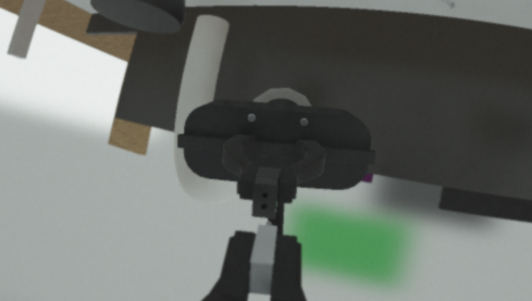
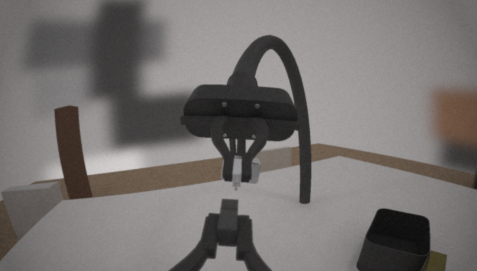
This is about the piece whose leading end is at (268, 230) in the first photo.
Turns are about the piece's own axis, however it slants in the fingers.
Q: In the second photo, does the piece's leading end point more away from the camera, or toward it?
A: Toward
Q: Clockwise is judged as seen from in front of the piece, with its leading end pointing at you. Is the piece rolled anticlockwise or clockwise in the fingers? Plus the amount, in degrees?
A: 0°
